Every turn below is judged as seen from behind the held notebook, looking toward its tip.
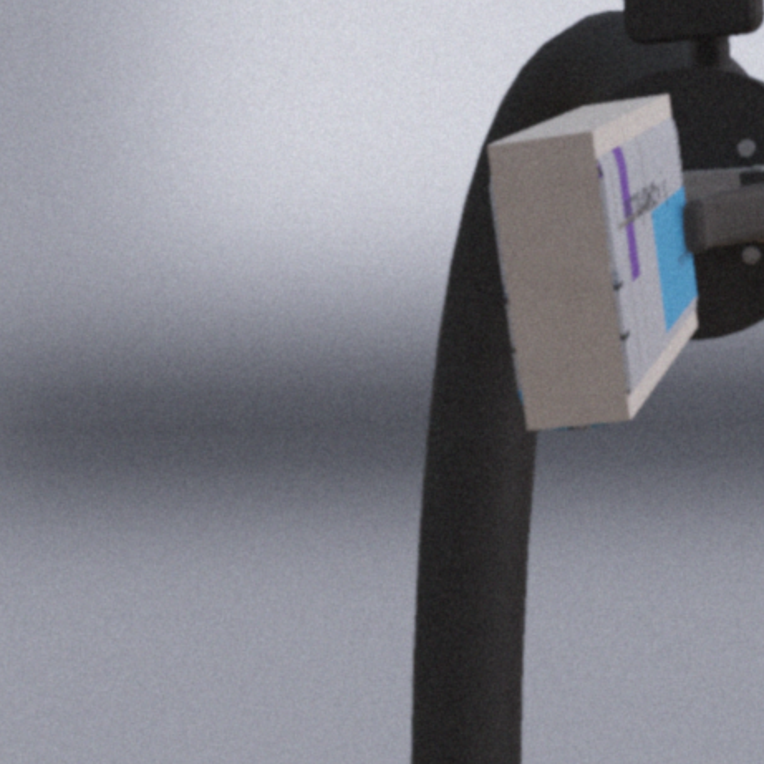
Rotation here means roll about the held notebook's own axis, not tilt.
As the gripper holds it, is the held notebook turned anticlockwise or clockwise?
Clockwise

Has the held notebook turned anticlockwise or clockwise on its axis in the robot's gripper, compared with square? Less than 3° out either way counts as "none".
Clockwise
